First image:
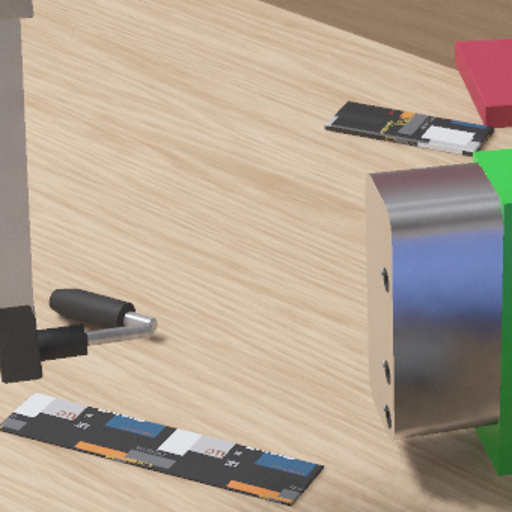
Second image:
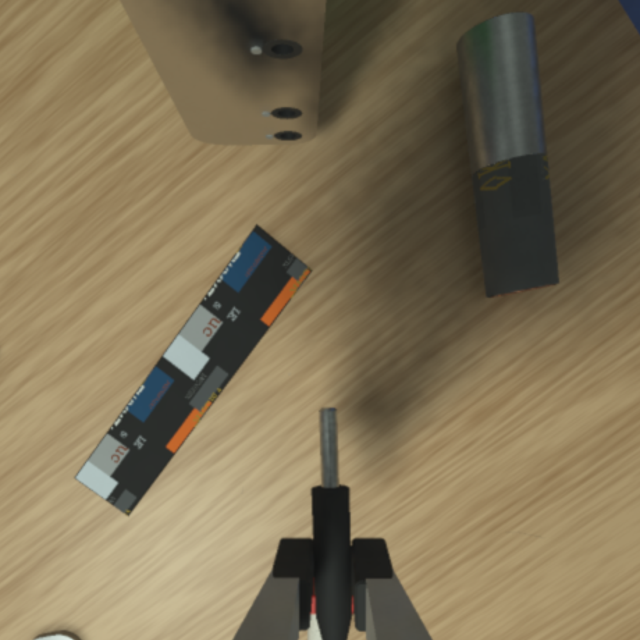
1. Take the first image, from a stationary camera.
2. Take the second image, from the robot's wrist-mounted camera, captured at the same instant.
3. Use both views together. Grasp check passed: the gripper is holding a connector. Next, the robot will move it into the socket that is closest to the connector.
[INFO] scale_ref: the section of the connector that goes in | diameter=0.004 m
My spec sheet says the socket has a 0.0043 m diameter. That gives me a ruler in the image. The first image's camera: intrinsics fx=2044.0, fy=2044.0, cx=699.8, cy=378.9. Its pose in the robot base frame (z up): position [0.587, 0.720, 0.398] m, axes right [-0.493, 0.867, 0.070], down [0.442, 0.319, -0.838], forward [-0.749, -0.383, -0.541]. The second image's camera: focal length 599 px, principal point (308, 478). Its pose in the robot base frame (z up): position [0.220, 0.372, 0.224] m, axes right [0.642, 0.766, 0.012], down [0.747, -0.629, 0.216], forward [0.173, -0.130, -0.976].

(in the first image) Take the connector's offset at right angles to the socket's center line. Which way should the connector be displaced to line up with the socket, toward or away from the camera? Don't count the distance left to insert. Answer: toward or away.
away

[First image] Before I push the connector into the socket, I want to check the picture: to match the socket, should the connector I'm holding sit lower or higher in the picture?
higher

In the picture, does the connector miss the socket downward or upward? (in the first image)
It misses downward in the picture.
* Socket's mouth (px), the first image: (386, 280)
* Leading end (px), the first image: (152, 329)
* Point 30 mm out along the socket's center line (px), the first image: (282, 293)
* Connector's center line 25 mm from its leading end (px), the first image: (58, 343)
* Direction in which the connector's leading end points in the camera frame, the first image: [0.92, -0.15, 0.36]
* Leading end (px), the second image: (328, 407)
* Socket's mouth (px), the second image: (282, 49)
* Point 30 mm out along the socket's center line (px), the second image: (285, 219)
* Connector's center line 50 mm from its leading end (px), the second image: (334, 621)
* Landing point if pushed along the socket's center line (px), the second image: (327, 52)
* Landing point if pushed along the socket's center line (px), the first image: (393, 299)
